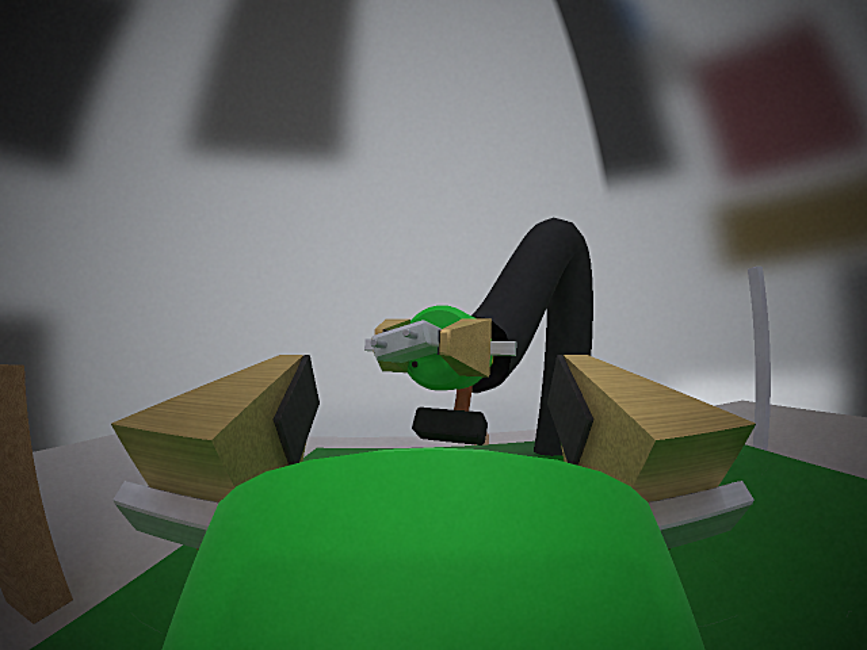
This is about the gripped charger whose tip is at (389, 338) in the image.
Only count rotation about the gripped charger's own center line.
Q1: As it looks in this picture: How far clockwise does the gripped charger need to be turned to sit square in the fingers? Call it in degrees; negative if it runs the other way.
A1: 18

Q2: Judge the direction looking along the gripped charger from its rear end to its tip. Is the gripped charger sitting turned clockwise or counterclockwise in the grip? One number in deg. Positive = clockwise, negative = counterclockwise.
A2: 18

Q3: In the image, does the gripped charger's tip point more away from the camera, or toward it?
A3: Toward

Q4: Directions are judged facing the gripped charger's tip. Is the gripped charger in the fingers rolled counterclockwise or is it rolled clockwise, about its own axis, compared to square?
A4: Counterclockwise
